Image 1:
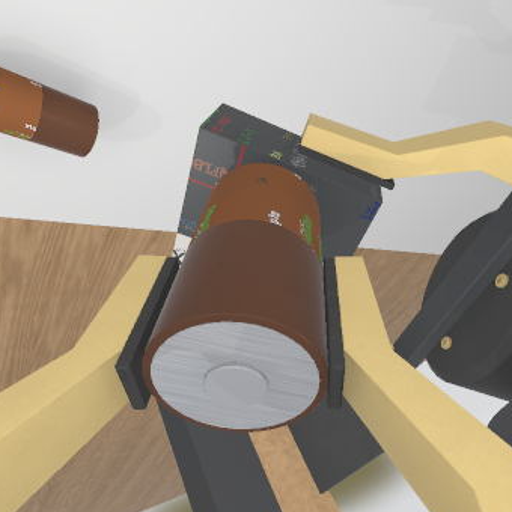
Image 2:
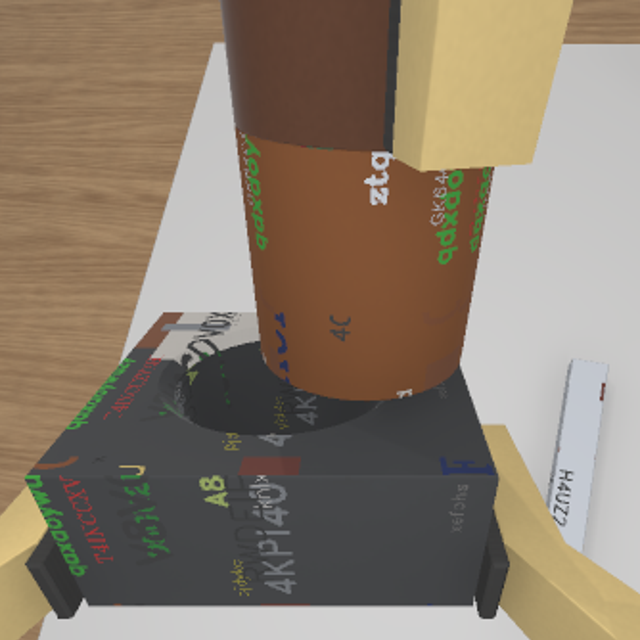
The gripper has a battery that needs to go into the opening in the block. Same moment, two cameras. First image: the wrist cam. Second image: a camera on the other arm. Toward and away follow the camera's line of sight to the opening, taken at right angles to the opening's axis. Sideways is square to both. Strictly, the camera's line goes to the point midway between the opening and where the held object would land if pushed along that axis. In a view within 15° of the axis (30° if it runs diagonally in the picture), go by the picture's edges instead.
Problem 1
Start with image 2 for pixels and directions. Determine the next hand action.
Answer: Swing the battery's back end 5 degrees farther from the camera, pivoting on its leading end. Move the battery 13.5 mm left and 1.2 mm closer to the camera. Then slide it straight in.
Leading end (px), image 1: [264, 216]
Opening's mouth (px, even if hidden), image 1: [260, 247]
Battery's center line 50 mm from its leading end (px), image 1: [244, 338]
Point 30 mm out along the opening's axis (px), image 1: [241, 308]
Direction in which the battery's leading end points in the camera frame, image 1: [-0.02, -0.62, 0.78]
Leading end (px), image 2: [361, 345]
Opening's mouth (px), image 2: [281, 369]
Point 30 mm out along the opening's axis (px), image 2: [260, 163]
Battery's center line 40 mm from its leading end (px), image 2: [370, 33]
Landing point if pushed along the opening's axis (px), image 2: [361, 363]
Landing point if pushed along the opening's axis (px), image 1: [266, 211]

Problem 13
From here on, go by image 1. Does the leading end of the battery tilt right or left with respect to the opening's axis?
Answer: Left

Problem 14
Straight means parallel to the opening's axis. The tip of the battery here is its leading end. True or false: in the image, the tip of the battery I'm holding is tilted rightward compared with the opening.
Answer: False
